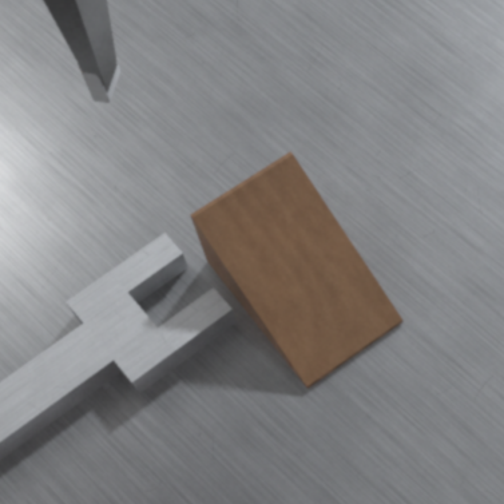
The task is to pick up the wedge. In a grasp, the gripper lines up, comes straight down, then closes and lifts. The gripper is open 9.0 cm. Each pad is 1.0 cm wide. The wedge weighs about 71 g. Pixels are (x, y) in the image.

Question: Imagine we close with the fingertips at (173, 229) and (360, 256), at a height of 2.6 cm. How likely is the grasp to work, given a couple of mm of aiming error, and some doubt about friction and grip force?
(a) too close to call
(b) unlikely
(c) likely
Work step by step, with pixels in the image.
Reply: Way in: clear.
The fingers overlap it by 1.9 cm from their tips.
They meet a corner or a slope.
That's too steep for friction to hold.
Answer: b
